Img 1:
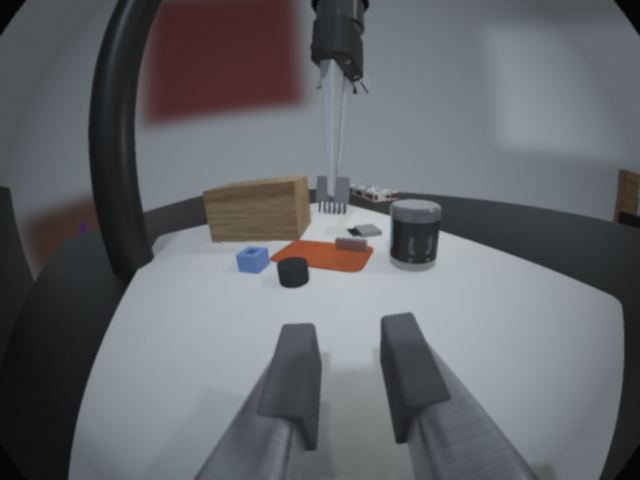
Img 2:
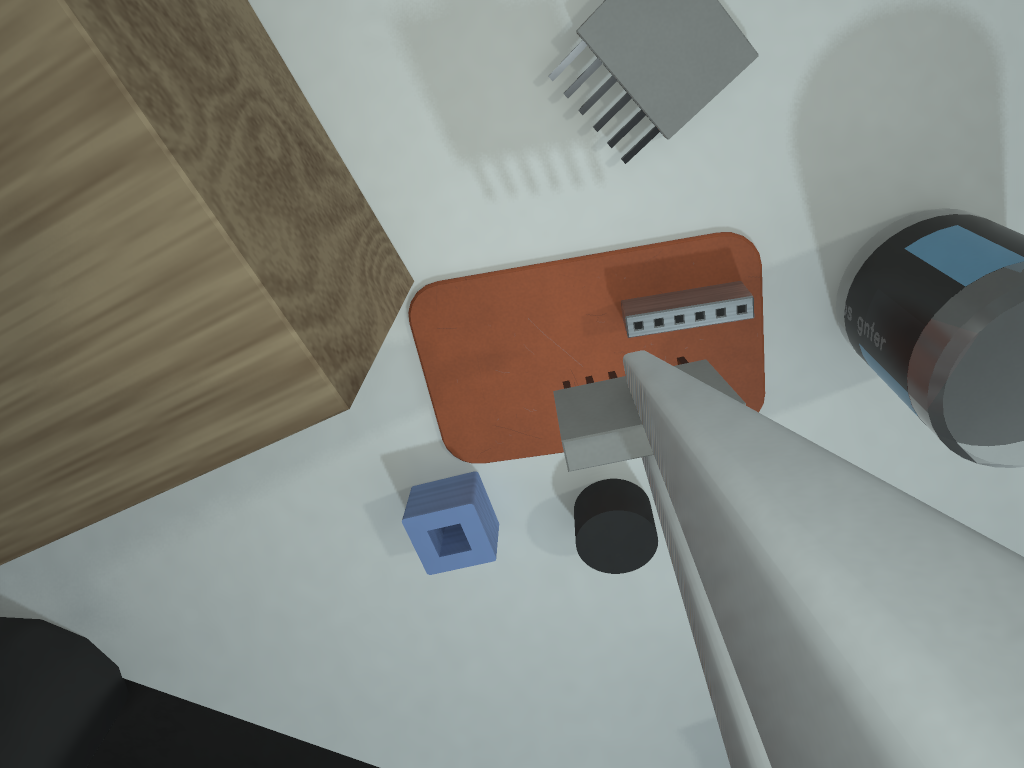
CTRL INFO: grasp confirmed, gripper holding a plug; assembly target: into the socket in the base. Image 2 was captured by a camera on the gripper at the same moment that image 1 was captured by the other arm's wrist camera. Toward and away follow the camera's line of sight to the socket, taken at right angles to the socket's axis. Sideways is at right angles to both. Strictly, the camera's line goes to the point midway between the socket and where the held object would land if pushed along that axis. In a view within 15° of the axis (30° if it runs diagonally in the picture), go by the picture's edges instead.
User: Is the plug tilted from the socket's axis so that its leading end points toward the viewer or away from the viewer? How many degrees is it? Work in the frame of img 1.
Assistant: 6.0° toward
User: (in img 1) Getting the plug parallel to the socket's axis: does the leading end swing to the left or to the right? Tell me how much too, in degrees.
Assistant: 6.4° right
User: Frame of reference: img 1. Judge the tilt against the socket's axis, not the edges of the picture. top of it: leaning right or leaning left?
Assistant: right
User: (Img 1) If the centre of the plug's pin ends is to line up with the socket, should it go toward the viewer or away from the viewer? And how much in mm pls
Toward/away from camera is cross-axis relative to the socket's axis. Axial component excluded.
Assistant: 7 mm toward
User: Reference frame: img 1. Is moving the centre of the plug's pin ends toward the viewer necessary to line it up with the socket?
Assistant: Yes
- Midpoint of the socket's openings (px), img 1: (351, 239)
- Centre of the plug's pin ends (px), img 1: (331, 213)
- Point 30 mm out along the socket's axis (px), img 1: (349, 208)
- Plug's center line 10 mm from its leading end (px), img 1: (332, 203)
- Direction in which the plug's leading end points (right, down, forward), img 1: [-0.04, 0.97, 0.25]
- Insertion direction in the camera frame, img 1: [0.08, 0.94, 0.34]
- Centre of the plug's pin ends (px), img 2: (623, 372)
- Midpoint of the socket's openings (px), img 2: (689, 317)
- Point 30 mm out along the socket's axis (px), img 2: (716, 372)
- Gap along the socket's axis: 25 mm
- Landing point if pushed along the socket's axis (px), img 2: (613, 327)
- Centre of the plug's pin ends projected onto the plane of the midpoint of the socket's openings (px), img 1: (333, 237)
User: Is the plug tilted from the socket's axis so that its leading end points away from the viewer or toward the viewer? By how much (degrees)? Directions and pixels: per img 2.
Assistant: 6.8° away
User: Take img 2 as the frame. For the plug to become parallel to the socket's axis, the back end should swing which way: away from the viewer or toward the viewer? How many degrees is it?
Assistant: 6.8° away
